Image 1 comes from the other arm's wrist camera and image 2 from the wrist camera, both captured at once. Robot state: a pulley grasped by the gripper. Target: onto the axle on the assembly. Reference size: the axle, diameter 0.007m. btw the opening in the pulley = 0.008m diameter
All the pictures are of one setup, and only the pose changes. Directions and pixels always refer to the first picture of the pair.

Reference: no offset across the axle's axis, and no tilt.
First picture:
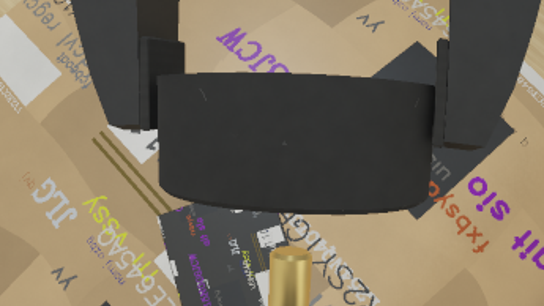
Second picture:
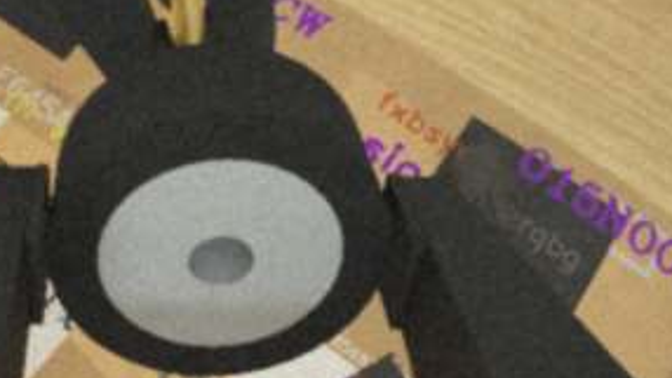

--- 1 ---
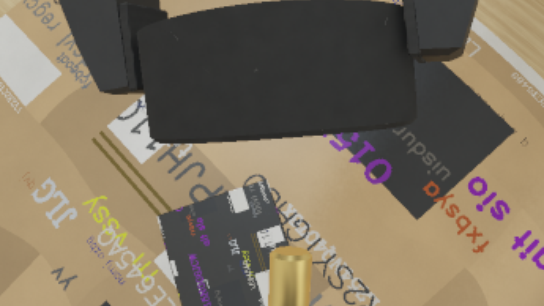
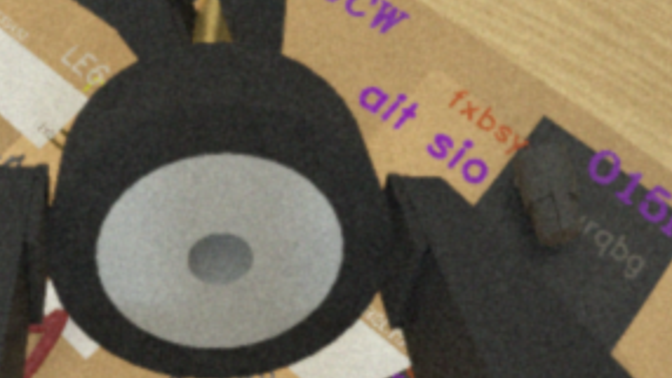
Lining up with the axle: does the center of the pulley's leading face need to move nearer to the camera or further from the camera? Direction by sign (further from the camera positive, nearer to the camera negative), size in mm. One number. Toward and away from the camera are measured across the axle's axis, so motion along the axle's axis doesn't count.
-2.7

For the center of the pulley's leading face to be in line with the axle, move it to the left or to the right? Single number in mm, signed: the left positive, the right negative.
-1.9

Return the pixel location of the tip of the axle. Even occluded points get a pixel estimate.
(291, 250)

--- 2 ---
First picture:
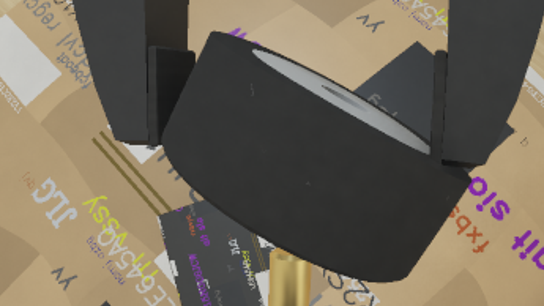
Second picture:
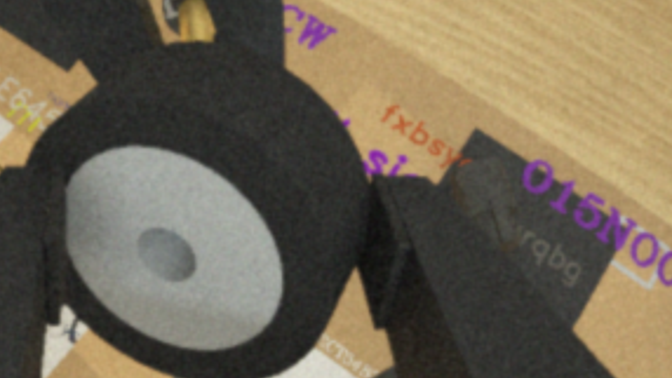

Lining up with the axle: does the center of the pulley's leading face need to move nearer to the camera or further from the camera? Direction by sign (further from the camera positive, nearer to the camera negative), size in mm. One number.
4.5

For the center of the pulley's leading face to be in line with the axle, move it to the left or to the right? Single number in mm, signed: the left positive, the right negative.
-0.7

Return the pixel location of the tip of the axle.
(291, 250)

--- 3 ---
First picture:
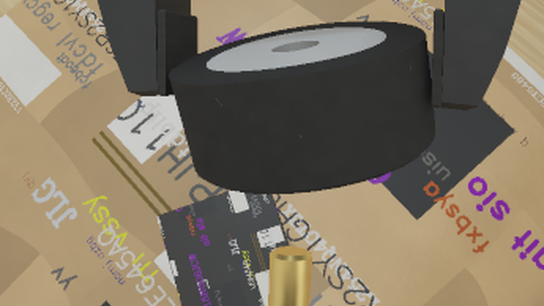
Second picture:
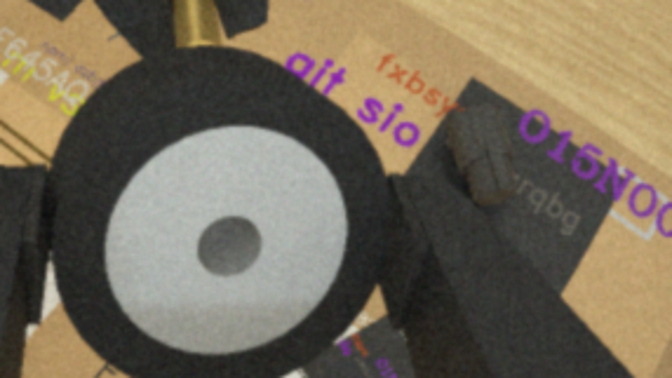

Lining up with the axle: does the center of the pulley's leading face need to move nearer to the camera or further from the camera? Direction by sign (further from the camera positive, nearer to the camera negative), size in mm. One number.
-10.8

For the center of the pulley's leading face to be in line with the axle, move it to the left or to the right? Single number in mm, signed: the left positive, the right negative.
3.0

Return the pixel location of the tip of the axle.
(291, 250)

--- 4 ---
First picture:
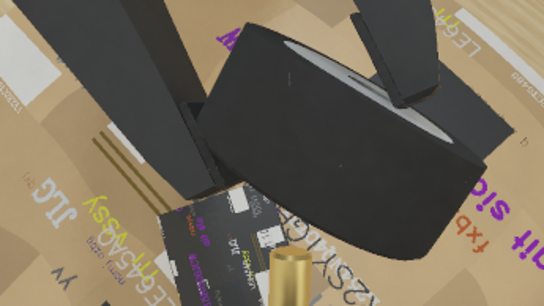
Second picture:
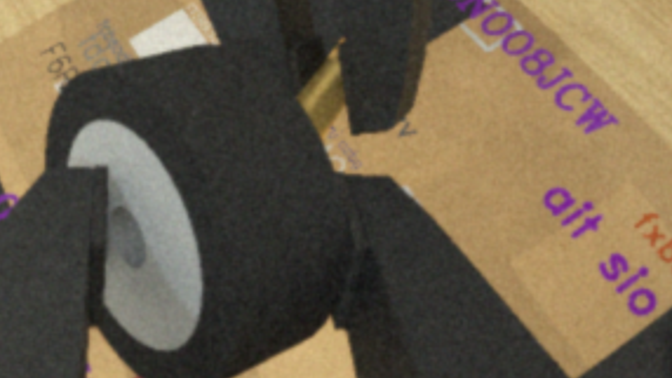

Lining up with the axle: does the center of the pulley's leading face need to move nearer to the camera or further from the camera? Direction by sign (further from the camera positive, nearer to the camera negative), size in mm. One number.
-1.7

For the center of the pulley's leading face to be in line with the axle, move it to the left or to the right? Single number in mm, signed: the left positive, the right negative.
3.4

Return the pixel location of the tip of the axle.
(291, 250)

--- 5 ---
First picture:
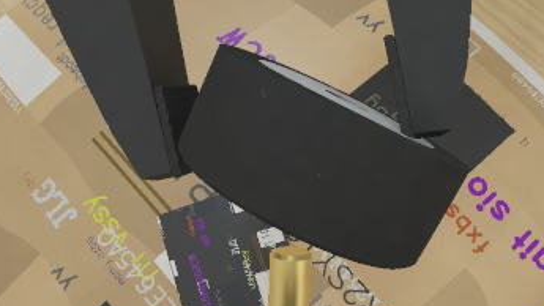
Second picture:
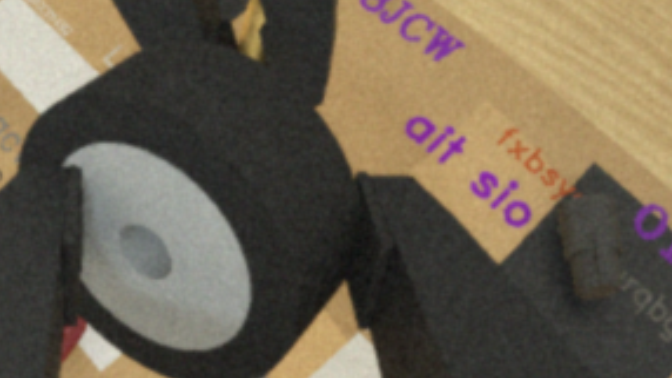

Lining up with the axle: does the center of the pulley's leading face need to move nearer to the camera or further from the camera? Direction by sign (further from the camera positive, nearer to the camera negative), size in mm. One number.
-1.0

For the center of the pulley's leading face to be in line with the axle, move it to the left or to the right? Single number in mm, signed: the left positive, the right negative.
1.0

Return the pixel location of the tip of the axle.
(291, 250)
